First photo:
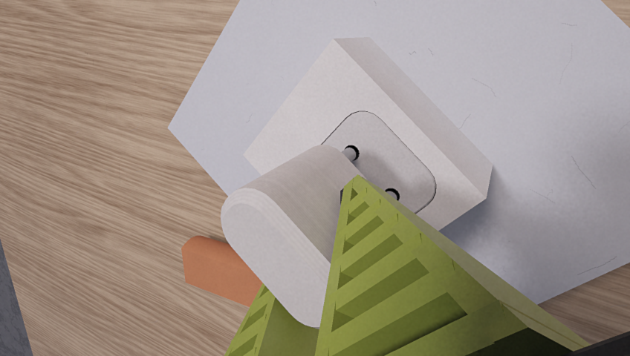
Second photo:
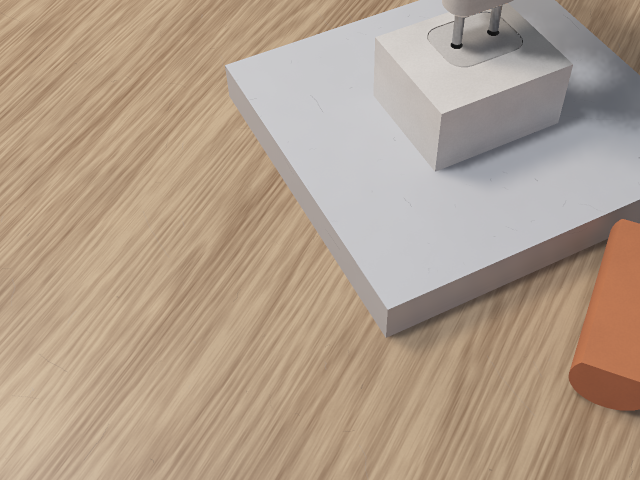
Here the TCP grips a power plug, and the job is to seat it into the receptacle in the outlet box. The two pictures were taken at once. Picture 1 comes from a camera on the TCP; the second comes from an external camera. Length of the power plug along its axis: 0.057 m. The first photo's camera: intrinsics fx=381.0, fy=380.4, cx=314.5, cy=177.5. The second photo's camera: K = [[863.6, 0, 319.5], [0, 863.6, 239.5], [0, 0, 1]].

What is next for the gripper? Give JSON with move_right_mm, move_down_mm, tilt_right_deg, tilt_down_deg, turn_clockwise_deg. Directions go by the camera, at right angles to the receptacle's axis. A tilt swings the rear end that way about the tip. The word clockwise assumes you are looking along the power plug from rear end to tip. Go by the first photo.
{"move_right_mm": -0.1, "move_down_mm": 0.1, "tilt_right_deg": 0, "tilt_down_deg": 0, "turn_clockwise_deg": 0}

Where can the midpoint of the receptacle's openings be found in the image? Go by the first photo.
(371,174)

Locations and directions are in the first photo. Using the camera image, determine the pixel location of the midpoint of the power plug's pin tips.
(370,175)

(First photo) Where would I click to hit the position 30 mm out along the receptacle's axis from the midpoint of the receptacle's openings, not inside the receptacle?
(334,210)

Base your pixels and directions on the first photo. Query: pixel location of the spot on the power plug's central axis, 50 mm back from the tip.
(294,249)

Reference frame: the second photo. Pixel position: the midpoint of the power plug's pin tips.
(475,36)

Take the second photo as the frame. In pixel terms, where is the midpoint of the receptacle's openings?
(474,38)

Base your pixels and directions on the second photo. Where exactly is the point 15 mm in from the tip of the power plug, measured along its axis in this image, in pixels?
(479,7)

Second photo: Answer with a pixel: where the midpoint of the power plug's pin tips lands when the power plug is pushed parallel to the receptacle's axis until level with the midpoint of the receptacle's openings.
(474,38)

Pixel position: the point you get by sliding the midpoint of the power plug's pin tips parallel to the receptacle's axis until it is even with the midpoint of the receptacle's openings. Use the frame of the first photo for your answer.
(371,174)

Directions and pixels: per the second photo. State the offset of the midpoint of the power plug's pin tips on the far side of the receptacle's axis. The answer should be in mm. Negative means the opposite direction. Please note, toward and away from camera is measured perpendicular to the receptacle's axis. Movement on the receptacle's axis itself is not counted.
0.1
